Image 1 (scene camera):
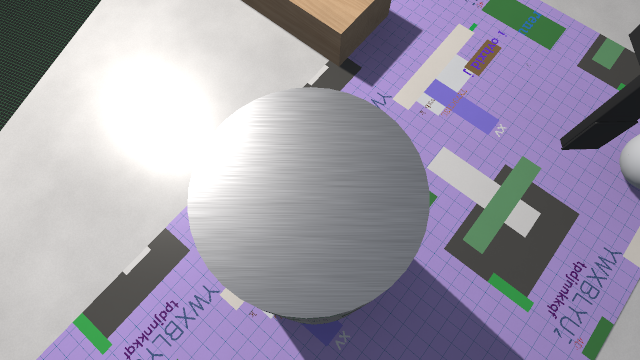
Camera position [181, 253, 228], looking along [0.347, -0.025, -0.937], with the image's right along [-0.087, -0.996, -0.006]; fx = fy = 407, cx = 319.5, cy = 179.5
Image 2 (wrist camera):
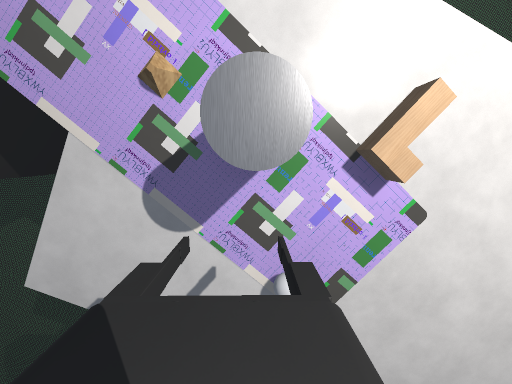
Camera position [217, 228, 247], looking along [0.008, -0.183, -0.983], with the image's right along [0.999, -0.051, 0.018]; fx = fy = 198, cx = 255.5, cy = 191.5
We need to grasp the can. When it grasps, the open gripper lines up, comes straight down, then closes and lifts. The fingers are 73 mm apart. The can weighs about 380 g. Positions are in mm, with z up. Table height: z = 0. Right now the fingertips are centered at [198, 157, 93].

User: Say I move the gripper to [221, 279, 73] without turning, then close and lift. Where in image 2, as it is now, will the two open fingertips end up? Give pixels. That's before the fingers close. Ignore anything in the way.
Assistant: [208, 90] and [297, 91]

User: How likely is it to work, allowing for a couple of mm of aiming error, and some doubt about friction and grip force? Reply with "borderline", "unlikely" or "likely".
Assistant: borderline

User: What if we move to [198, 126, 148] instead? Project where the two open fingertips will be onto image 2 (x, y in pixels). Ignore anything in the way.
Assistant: [165, 335] and [291, 333]

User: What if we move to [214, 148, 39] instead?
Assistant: [220, 229] and [286, 229]

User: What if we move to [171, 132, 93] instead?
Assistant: [160, 273] and [247, 272]

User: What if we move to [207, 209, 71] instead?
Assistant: [200, 176] and [282, 177]
